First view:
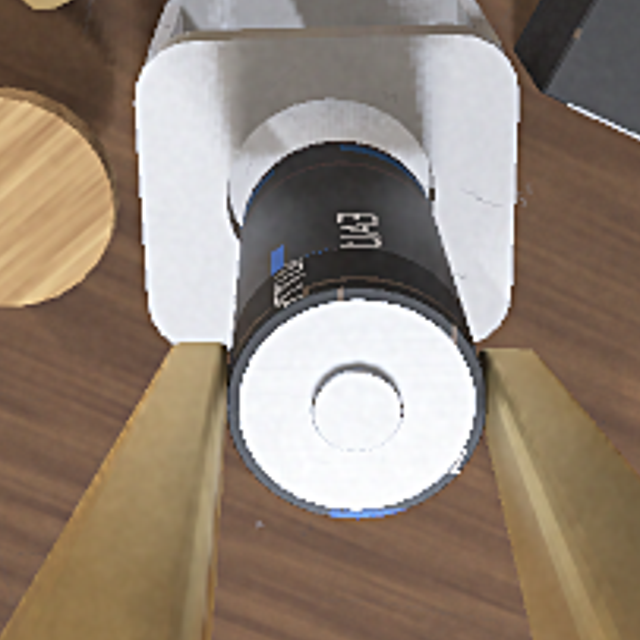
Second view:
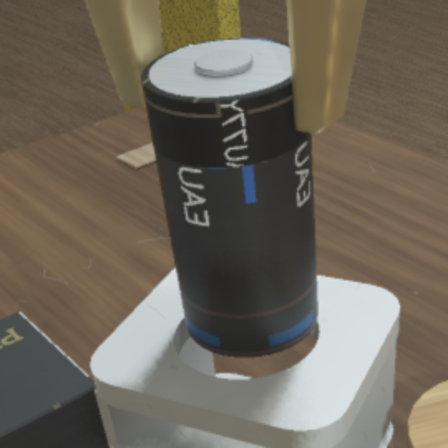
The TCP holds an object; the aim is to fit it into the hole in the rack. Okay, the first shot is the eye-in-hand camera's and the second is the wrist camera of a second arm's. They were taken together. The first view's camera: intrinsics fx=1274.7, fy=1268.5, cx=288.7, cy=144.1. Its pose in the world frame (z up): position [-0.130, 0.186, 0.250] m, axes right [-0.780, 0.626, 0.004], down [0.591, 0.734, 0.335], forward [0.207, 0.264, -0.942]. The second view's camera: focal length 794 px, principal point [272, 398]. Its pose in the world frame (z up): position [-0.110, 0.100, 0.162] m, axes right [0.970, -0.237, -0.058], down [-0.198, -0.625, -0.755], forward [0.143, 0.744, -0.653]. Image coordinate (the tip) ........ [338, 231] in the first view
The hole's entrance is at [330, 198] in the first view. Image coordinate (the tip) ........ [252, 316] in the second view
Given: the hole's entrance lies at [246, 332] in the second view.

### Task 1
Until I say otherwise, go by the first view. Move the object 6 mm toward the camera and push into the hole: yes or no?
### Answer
No. Swing the object's back end 2 deg away from the camera, pivoting on its tip. Then make that move, and guide it straight in.
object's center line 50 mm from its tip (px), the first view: [352, 366]
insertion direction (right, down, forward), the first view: [0.00, -0.34, 0.94]
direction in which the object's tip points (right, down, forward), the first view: [0.00, -0.30, 0.95]
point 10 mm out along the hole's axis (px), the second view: [243, 298]
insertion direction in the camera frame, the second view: [0.06, 0.76, 0.65]
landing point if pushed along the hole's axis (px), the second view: [252, 318]
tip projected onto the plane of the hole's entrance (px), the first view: [337, 229]

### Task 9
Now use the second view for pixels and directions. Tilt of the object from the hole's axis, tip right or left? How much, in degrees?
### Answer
right, 1 deg

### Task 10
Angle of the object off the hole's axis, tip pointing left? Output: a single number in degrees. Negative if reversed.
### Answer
-1
